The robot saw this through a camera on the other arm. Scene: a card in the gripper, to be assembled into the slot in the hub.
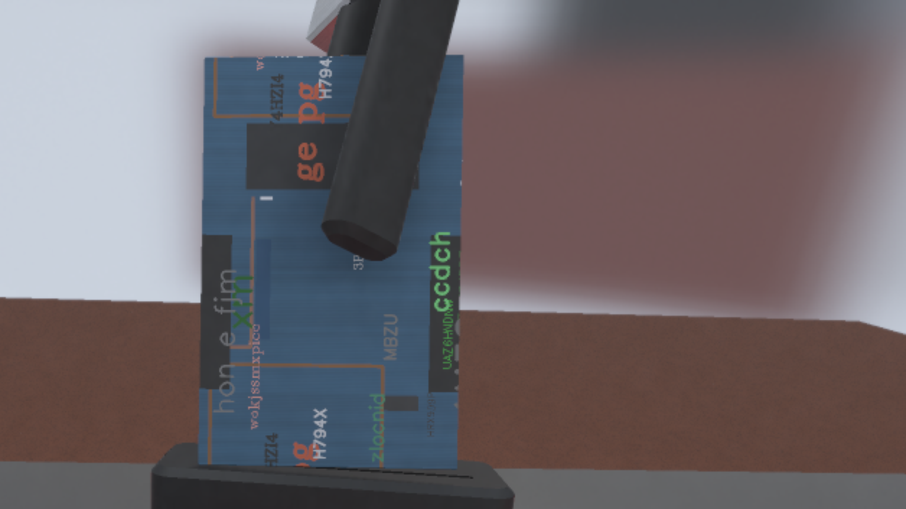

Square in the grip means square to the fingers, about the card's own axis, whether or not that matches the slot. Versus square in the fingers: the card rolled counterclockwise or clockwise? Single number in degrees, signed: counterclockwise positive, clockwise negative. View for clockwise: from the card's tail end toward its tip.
-31
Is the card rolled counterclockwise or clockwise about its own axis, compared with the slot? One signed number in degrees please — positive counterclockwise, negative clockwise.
-1
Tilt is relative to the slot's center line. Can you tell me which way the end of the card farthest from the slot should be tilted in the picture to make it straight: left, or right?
Right
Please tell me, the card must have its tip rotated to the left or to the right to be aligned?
To the left.
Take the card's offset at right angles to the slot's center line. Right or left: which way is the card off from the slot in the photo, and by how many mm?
Left, 4.2 mm
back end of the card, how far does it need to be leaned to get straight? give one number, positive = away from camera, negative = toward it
-12°
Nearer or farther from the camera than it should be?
nearer
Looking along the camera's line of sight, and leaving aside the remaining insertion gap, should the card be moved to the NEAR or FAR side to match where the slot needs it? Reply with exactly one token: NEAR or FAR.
FAR
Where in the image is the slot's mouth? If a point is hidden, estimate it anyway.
(345, 469)
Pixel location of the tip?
(326, 467)
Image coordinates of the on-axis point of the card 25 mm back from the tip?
(328, 347)
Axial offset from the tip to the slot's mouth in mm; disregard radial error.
1.5 mm
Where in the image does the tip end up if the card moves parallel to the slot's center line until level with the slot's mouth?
(326, 474)
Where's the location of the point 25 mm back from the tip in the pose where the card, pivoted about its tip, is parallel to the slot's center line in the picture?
(334, 348)
